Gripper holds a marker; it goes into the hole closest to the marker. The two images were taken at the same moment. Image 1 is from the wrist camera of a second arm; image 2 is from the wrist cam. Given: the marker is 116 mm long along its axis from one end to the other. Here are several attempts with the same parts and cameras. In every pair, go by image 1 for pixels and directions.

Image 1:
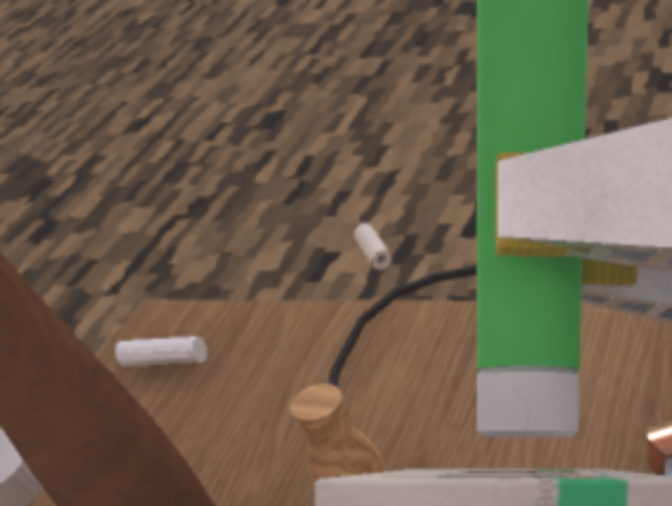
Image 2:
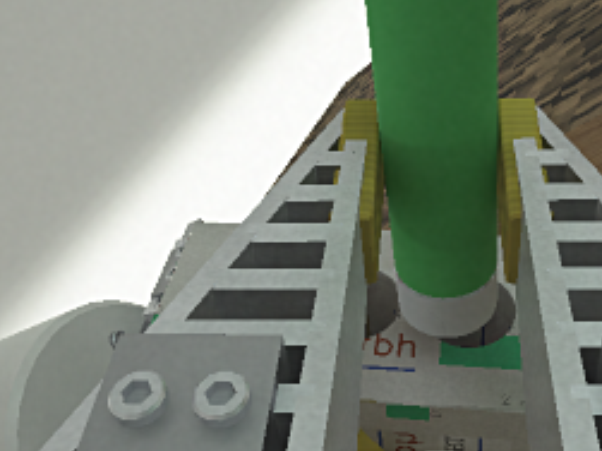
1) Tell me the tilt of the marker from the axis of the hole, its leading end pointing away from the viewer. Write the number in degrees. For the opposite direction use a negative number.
2
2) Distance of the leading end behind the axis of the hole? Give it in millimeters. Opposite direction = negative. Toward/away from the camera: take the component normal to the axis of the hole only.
-3.6

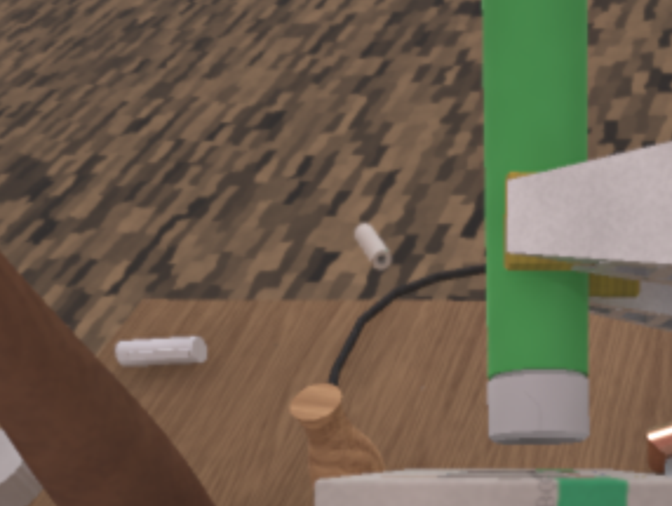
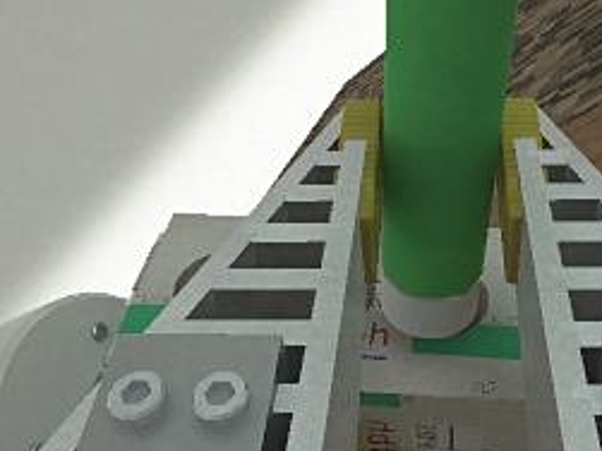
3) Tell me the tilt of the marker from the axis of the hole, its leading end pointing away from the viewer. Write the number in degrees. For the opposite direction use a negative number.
-4
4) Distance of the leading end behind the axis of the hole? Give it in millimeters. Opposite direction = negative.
-1.8

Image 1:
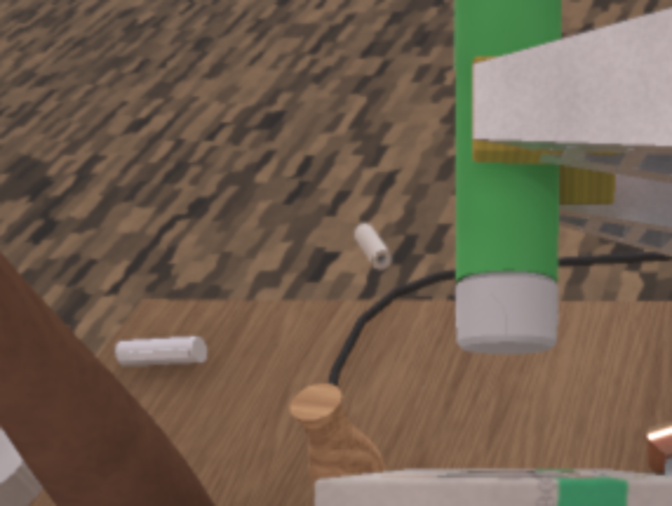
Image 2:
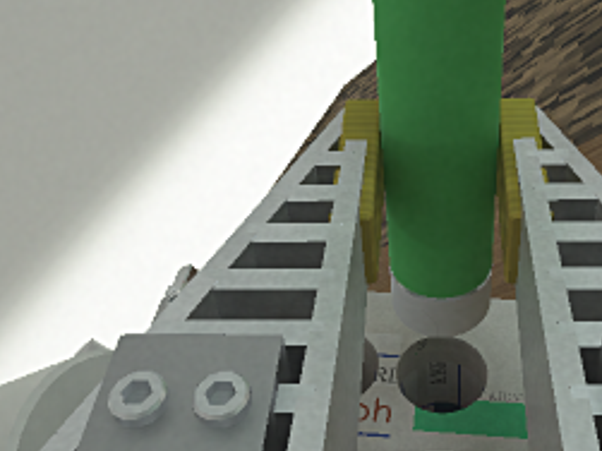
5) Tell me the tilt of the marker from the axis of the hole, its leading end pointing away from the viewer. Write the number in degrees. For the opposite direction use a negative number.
0
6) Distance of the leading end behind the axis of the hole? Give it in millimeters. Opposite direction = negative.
0.0

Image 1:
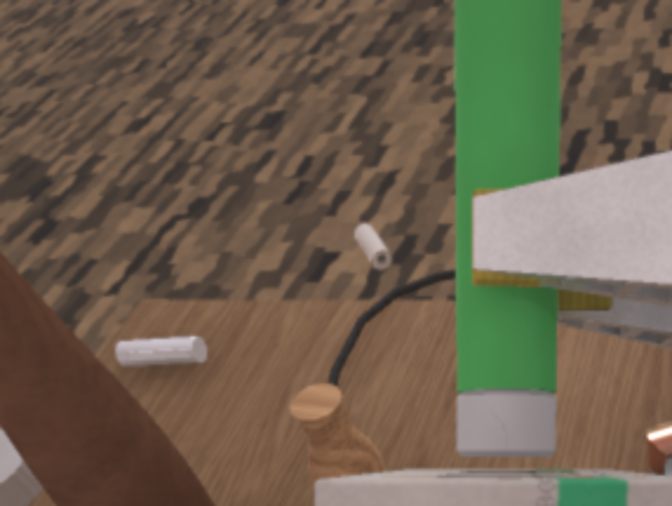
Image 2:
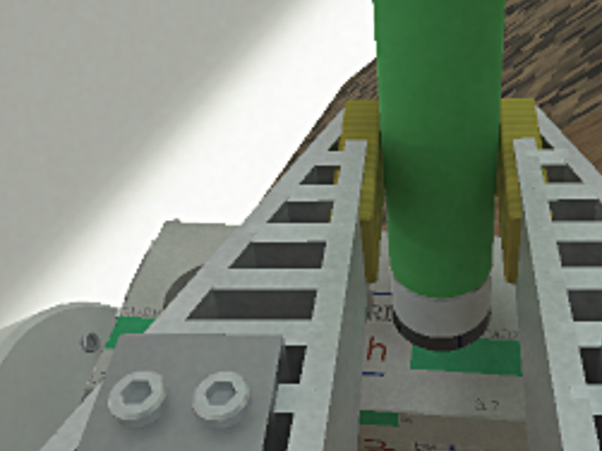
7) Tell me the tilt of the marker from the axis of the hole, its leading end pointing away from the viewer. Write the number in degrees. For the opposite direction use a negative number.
0
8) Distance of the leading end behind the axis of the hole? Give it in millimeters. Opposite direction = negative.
0.0

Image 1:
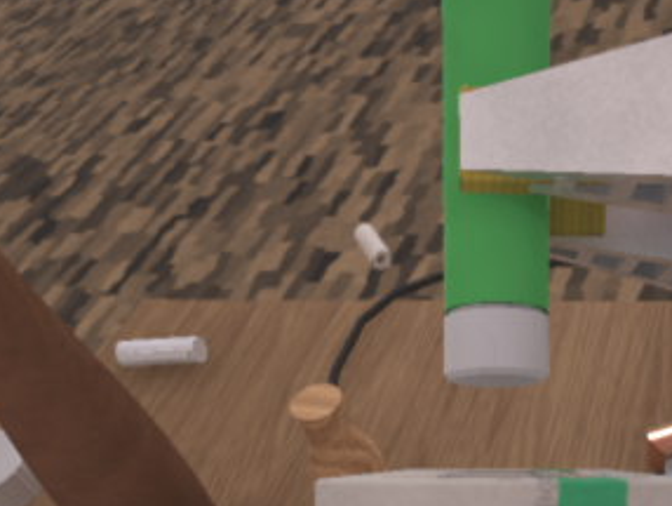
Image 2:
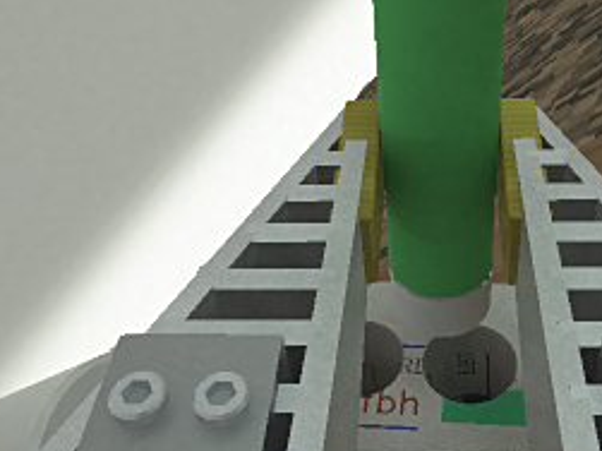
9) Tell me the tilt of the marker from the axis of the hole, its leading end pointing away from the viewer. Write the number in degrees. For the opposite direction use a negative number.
-2
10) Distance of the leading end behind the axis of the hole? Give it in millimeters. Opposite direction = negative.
-5.0
